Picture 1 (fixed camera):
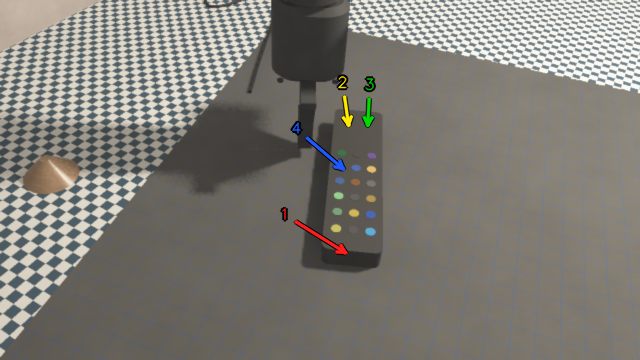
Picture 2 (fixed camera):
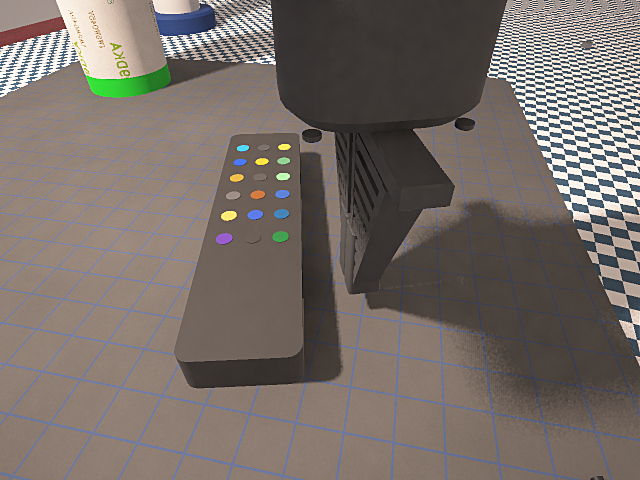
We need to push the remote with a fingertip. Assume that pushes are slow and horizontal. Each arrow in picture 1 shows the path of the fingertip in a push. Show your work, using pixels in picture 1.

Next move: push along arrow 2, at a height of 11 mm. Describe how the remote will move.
Center of mass: (354, 179)
Path: (344, 96) to (348, 125)
Looking along the push, its line passes 1 mm left of the center of mass.
That leaves almost no lever to turn it.
Answer: It slides along with almost no turn.
